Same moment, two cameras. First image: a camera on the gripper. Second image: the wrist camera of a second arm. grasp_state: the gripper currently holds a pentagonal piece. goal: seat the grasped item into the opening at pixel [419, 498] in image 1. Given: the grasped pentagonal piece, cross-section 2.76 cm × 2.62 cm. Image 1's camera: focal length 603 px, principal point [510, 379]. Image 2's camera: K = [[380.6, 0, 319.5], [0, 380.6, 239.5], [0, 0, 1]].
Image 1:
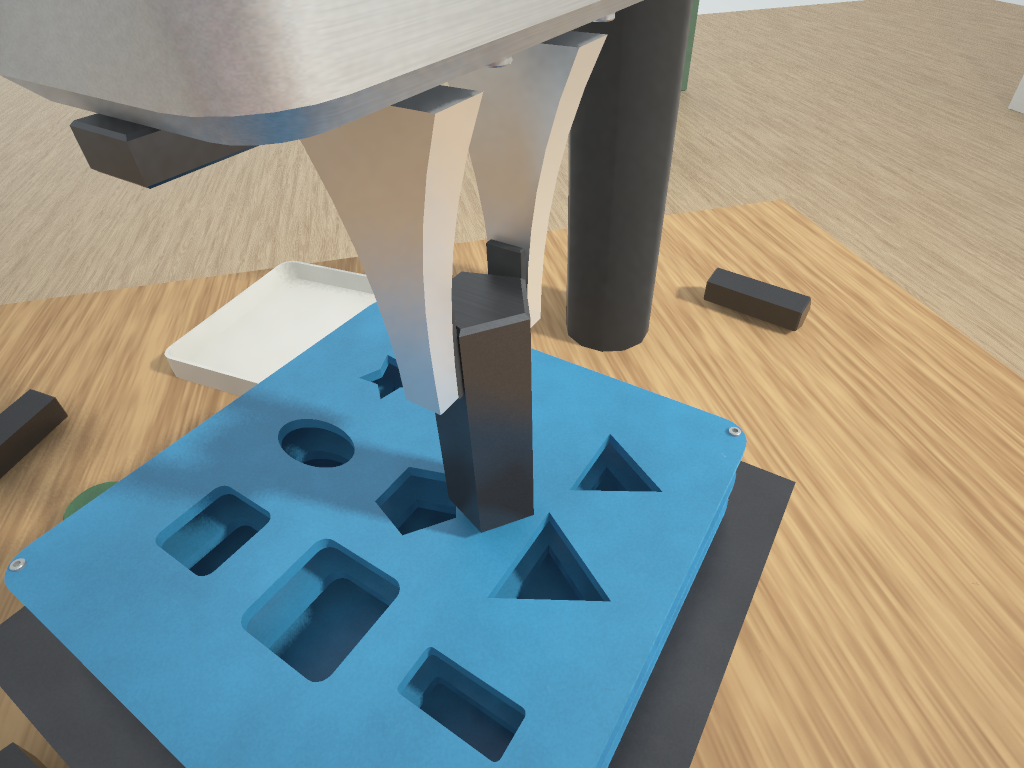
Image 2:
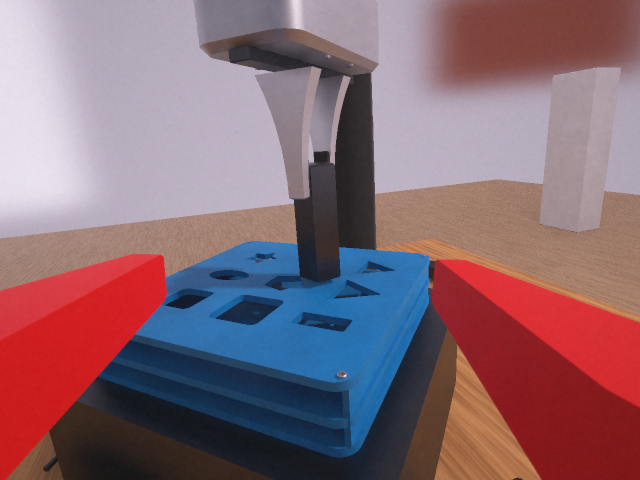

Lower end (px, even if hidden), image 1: [494, 497]
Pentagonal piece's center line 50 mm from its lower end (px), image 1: [484, 378]
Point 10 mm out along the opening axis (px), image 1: [415, 478]
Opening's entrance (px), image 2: [285, 282]
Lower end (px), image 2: [321, 275]
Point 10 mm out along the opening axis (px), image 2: [283, 268]
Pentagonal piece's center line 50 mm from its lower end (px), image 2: [316, 203]
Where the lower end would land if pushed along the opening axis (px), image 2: [321, 280]
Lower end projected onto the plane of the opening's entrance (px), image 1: [495, 504]
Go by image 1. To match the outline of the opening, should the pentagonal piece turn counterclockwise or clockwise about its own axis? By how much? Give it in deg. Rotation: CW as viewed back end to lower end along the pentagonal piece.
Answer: 0.0°
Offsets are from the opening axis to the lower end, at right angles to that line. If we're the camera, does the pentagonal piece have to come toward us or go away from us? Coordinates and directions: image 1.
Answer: away from us
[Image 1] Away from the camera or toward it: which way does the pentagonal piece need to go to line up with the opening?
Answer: away
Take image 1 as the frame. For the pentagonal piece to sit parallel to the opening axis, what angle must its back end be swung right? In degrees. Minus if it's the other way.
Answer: 0.0
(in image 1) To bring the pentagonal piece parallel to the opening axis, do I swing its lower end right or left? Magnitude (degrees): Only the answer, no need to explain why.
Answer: 0.0°
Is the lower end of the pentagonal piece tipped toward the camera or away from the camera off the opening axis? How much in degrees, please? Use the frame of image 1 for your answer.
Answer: 0.0°
